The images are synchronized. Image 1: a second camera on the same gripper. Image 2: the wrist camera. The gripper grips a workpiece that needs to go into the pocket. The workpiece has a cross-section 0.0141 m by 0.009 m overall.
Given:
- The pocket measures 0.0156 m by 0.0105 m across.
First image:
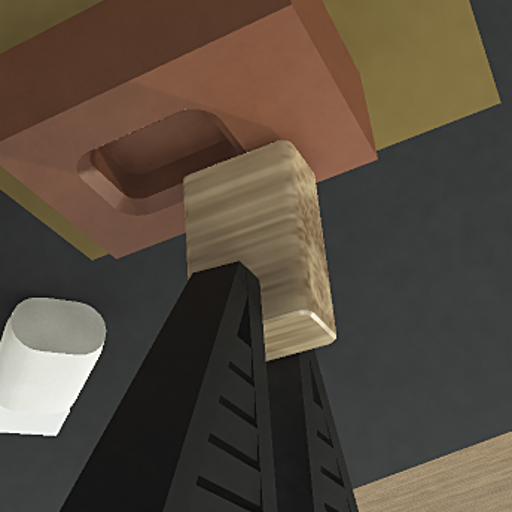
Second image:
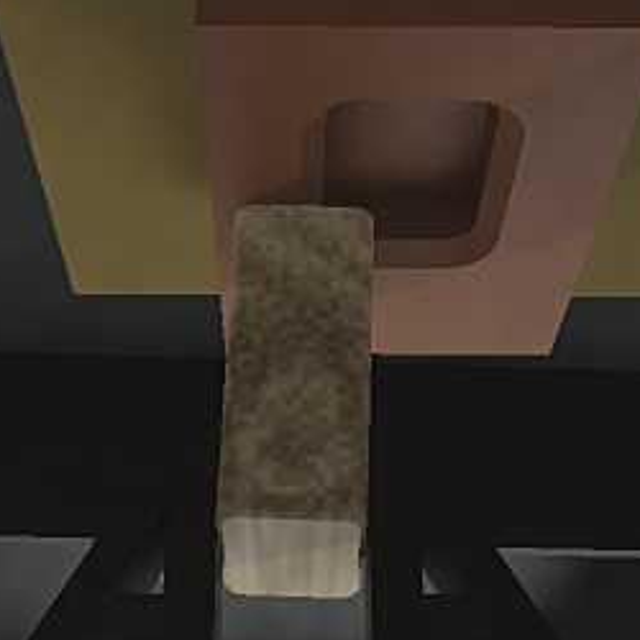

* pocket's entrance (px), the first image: [164, 166]
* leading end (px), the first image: [249, 176]
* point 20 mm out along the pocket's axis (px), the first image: [172, 315]
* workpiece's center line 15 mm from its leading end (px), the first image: [259, 286]
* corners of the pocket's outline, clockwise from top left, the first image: [81, 165], [200, 113], [244, 167], [133, 212]
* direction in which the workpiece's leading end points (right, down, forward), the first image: [-0.08, -0.90, 0.43]
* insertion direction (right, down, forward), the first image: [-0.09, -0.88, 0.47]
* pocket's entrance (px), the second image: [405, 192]
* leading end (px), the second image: [304, 262]
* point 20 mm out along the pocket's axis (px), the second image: [413, 481]
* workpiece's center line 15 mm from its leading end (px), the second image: [295, 459]
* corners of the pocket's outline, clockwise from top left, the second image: [327, 115], [505, 116], [472, 257], [321, 256]
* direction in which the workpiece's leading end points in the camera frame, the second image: [0.04, -0.93, 0.37]
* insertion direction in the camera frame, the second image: [0.00, -0.94, 0.34]
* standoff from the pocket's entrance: 0.5 mm
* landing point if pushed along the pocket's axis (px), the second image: [304, 256]
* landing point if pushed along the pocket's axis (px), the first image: [248, 173]
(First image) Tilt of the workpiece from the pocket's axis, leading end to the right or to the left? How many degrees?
1° right
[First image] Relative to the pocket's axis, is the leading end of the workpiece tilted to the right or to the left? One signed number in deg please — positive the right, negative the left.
1
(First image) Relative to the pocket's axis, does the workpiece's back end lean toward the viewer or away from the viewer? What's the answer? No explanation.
away
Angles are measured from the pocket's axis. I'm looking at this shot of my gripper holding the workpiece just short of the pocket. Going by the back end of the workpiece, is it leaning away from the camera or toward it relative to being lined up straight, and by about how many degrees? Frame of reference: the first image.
Away from the camera, 3°
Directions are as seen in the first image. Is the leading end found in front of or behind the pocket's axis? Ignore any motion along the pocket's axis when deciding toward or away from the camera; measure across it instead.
behind
